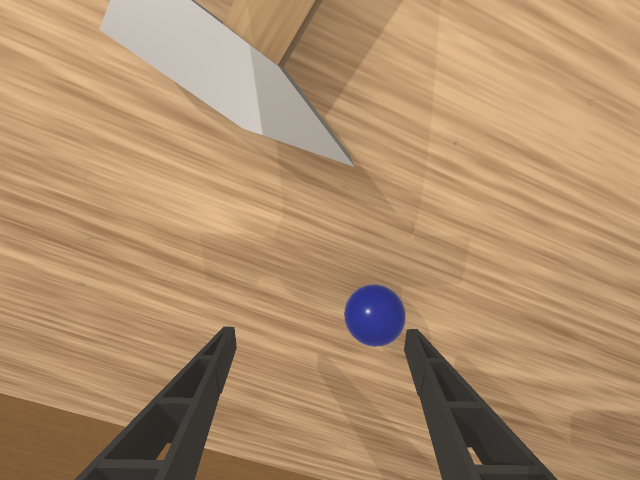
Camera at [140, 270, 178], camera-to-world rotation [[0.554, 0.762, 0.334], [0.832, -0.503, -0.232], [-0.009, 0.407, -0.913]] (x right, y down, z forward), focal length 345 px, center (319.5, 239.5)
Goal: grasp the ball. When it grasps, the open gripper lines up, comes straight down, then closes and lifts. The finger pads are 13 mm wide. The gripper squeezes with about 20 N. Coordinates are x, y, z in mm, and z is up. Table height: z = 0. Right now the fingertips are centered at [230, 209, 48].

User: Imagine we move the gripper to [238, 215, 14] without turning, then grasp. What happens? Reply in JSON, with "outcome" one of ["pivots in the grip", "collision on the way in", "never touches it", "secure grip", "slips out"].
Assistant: {"outcome": "secure grip"}
